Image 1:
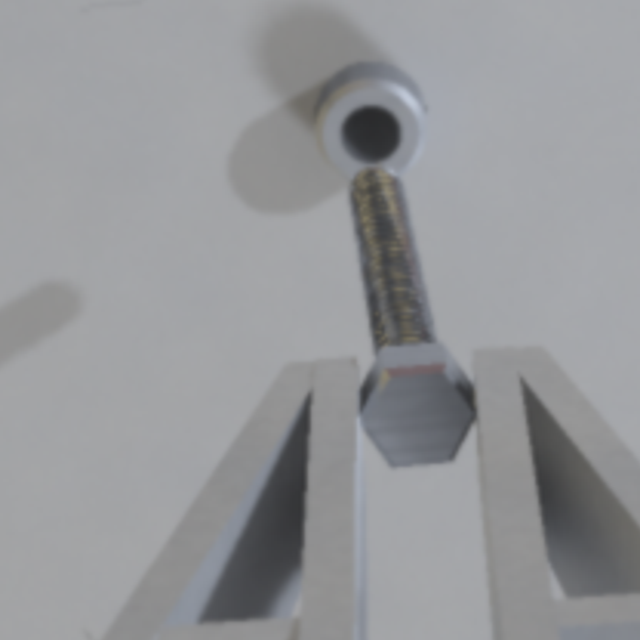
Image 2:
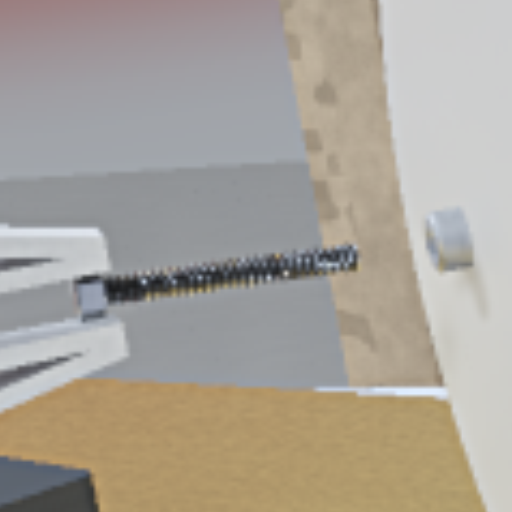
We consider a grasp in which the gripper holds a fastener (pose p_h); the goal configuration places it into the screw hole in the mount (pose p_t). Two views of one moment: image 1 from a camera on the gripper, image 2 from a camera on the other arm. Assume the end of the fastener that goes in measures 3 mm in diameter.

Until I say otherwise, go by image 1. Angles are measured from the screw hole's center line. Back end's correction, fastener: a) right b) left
b
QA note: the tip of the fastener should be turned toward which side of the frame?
Right
